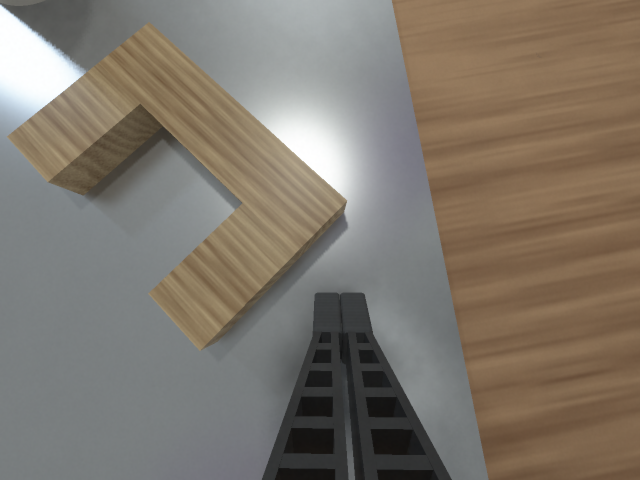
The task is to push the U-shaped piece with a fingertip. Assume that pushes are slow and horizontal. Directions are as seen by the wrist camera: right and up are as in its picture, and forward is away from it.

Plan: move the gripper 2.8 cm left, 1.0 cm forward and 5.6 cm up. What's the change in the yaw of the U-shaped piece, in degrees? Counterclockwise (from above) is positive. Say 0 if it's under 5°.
14
